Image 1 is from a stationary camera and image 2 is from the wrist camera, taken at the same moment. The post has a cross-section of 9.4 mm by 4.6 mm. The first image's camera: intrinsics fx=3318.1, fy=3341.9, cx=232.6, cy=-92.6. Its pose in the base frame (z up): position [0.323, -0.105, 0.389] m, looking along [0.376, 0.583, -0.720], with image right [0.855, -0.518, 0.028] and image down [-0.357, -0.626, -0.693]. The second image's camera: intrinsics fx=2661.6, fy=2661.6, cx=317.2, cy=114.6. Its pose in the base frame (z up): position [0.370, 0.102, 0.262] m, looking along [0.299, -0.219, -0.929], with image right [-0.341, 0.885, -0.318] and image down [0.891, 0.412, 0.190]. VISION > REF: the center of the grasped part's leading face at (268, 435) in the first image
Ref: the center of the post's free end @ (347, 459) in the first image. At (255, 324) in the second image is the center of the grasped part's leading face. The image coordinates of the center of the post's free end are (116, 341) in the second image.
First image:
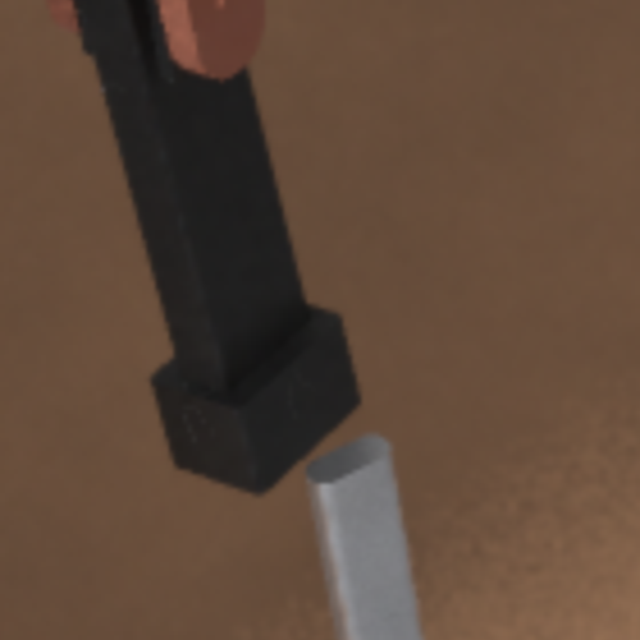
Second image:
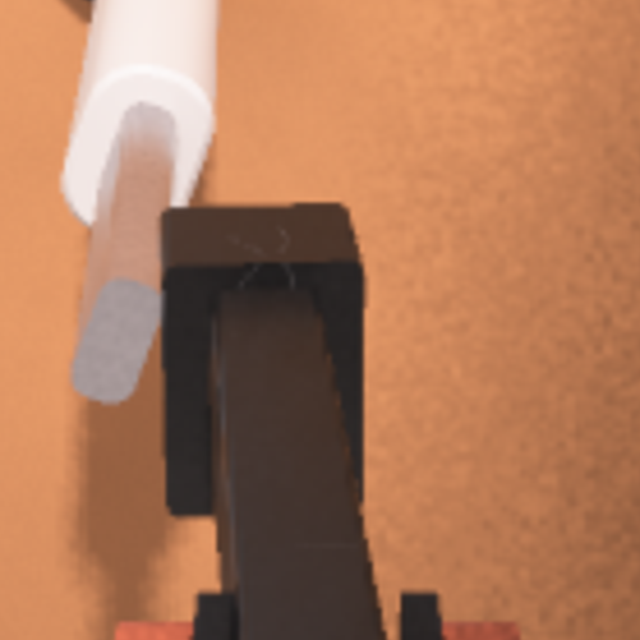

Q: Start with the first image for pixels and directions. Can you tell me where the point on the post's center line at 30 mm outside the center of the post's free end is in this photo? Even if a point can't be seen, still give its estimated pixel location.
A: (304, 221)
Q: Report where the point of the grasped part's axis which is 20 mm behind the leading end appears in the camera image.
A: (228, 280)
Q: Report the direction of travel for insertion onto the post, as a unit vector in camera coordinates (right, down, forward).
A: [0.16, 0.87, 0.46]
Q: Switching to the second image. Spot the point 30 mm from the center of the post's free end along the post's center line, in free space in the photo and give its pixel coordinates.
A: (93, 549)
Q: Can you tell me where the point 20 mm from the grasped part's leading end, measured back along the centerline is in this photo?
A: (272, 446)
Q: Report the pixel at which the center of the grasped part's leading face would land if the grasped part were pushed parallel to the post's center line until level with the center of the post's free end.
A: (255, 321)
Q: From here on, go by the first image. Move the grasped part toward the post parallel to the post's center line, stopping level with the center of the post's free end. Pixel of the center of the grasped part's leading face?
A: (269, 440)
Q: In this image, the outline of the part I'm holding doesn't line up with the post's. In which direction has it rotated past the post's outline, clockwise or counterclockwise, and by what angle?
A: Counterclockwise, 20°.
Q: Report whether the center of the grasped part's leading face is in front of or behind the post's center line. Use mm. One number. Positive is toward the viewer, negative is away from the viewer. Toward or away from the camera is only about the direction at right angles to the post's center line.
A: -5.9
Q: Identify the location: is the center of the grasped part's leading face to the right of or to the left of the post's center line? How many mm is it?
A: 7.8 mm left
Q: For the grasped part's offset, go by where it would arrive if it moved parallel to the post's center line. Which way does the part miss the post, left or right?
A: left
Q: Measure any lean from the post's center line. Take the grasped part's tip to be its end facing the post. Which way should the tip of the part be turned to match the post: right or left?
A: Left
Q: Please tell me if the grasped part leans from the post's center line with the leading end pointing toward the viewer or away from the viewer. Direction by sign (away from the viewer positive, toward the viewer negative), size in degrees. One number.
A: -1
